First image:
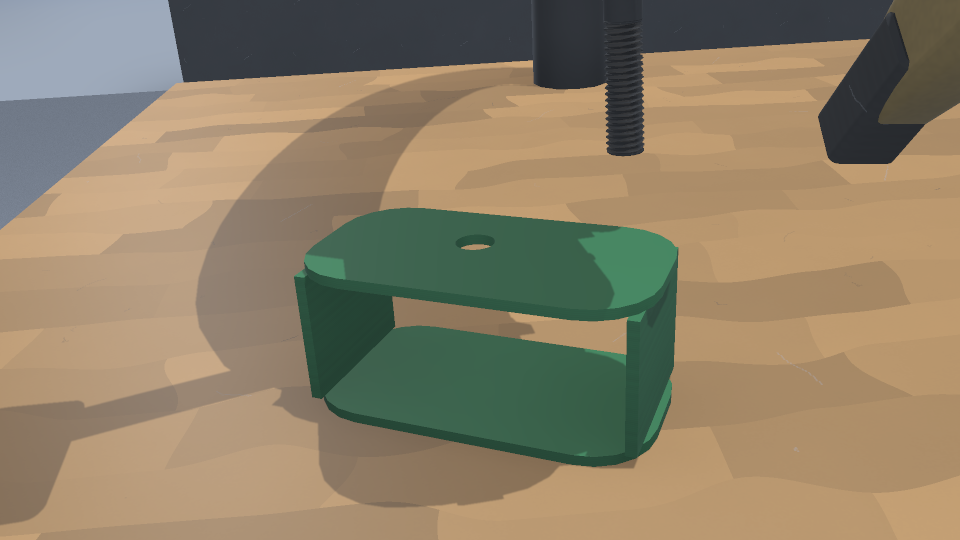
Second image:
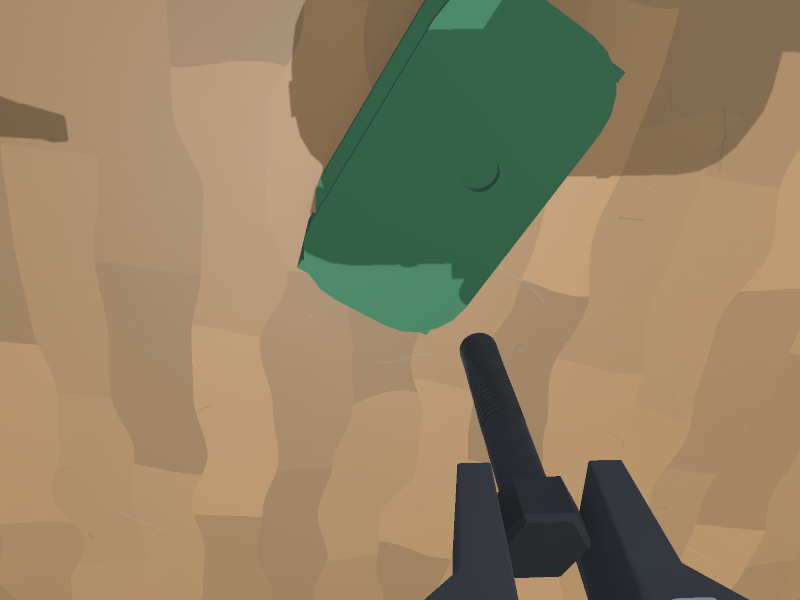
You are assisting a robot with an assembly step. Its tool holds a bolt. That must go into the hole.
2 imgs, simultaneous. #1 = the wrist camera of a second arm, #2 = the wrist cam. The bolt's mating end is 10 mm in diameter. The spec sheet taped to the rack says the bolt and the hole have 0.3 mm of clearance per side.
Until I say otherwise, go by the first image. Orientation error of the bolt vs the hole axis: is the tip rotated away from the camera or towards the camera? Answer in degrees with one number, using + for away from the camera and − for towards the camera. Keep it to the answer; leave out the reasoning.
-2

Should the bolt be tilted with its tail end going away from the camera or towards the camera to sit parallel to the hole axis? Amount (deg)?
2° towards

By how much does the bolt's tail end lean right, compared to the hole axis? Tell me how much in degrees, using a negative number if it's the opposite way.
-2

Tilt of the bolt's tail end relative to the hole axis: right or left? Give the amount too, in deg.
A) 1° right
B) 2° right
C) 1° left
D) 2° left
D

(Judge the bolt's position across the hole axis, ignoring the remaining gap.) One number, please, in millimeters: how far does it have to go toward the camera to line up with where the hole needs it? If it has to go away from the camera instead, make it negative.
+9 mm

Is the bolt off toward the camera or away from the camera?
away from the camera
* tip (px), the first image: [625, 151]
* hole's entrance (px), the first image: [475, 242]
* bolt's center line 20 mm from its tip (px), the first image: [624, 74]
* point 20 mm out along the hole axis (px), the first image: [470, 169]
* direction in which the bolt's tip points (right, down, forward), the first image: [0.08, 0.92, 0.38]
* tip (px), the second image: [477, 347]
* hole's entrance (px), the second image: [479, 172]
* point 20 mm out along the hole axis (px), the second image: [491, 199]
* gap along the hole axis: 21 mm
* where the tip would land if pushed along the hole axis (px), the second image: [467, 308]
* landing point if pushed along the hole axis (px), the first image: [624, 225]
